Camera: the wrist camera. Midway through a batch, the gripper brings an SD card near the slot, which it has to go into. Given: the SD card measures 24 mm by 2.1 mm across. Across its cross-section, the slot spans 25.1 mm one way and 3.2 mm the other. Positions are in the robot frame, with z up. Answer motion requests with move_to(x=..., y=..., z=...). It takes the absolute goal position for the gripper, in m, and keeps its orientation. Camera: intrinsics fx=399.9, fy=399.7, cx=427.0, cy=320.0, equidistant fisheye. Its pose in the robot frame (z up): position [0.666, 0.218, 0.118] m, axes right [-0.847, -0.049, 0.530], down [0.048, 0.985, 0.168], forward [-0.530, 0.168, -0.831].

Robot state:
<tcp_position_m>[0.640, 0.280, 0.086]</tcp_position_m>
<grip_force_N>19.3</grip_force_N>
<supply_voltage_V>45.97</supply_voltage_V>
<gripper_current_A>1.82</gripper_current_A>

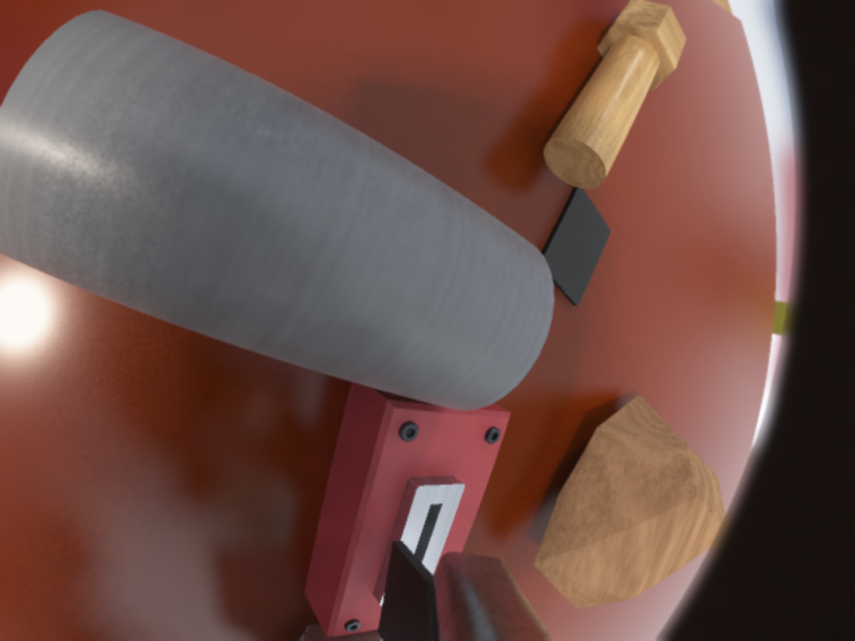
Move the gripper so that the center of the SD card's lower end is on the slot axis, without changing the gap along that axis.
move_to(x=0.630, y=0.275, z=0.086)
